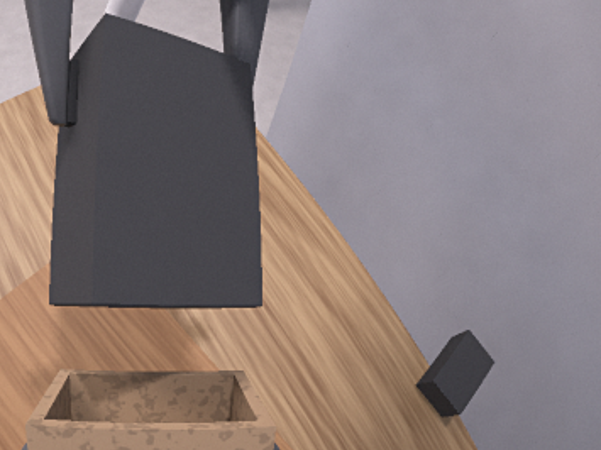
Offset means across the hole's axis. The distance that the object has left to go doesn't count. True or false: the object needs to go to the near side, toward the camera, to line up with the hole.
True
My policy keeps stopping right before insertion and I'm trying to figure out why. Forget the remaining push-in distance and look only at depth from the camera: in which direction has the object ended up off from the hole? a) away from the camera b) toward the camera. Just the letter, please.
a
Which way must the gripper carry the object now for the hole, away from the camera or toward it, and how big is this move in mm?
Toward the camera, 6.2 mm.
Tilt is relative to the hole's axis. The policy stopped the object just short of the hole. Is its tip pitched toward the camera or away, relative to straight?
Its tip is pitched toward the camera.
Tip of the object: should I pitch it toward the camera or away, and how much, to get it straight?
Away, 12°
